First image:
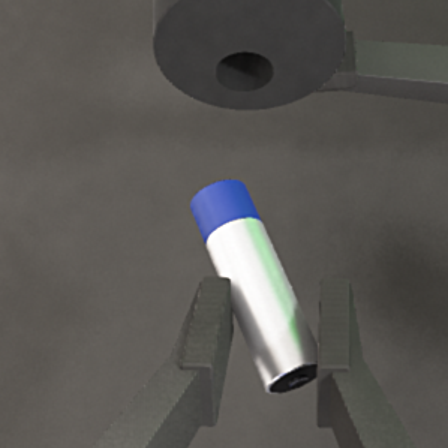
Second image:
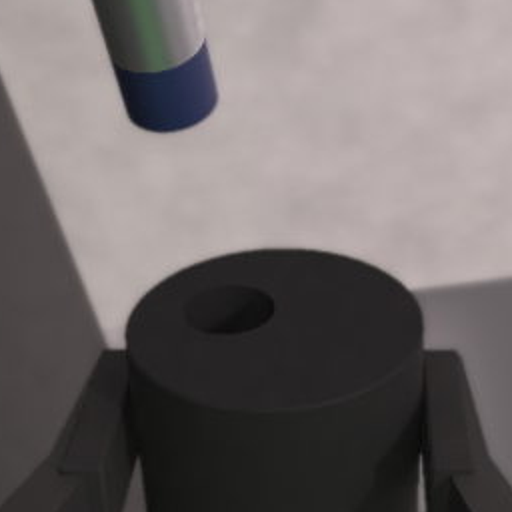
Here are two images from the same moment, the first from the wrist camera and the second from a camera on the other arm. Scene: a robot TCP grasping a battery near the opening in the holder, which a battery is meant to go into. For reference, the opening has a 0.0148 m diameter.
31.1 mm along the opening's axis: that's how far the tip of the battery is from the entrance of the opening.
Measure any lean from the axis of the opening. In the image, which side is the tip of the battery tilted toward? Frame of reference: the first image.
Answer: Left
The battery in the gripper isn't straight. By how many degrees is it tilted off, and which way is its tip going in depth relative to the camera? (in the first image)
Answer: 2.5°, tip toward the camera
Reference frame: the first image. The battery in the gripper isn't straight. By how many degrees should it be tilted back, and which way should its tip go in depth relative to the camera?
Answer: 2.5°, tip away from the camera
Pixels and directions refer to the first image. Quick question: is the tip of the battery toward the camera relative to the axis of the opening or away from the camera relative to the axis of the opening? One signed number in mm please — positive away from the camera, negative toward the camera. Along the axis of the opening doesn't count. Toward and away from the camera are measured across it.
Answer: 9.1
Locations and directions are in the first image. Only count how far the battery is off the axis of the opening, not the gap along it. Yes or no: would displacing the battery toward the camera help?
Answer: Yes
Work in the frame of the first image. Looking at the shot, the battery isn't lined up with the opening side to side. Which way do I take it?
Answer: Right
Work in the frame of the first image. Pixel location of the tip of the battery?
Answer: (217,196)
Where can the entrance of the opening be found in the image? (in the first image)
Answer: (244,72)
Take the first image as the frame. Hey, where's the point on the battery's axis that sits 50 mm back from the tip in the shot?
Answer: (296,379)
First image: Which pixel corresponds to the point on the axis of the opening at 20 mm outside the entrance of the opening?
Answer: (248,135)
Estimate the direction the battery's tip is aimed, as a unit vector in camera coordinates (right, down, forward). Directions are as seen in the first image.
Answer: [-0.40, -0.82, 0.41]
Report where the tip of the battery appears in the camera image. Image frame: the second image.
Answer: (172,104)
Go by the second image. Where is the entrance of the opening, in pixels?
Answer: (229,309)
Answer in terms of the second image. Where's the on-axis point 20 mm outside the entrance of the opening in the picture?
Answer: (221,197)
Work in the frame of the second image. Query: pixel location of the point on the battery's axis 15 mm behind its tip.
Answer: (151,23)
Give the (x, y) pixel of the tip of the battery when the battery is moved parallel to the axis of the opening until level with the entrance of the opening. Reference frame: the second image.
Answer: (188,278)
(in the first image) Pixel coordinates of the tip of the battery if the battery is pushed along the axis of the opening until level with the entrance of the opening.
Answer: (213,96)
